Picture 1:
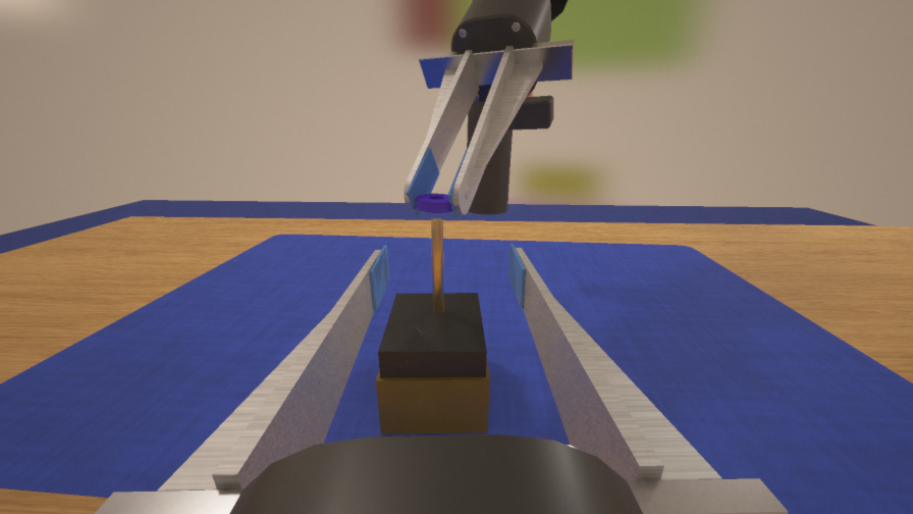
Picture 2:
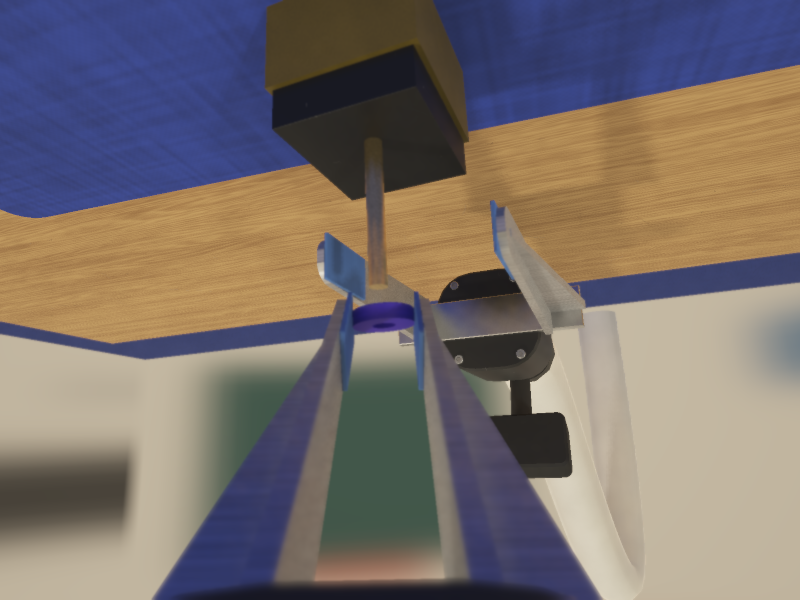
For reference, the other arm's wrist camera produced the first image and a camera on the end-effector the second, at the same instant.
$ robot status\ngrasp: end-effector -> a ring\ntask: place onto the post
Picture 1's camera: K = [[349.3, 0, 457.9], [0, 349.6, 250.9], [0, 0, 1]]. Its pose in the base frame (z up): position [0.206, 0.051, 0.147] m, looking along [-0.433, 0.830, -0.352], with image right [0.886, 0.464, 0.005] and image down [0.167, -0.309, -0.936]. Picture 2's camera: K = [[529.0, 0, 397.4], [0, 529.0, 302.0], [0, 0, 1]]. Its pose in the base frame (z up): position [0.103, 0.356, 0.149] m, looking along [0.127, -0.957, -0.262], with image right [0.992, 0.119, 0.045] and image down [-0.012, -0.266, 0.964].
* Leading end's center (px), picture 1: [436, 208]
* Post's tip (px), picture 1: [437, 220]
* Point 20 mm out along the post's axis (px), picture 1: [436, 180]
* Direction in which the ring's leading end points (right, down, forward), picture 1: [-0.04, 0.93, 0.36]
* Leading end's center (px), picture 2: [382, 310]
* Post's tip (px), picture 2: [378, 286]
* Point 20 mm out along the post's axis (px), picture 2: [380, 349]
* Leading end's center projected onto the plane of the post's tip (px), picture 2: [382, 289]
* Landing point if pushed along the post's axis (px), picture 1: [436, 221]
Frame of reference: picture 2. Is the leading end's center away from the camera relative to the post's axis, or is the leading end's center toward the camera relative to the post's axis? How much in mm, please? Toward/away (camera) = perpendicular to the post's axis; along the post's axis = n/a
Away, 2.7 mm
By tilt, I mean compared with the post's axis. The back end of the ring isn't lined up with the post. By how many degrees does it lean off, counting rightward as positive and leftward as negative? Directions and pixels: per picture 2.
+1.8°
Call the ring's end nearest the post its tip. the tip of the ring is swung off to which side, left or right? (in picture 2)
left
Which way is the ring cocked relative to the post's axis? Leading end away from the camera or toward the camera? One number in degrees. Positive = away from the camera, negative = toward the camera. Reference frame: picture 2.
0.1
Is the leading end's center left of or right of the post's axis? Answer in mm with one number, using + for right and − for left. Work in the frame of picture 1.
-0.2
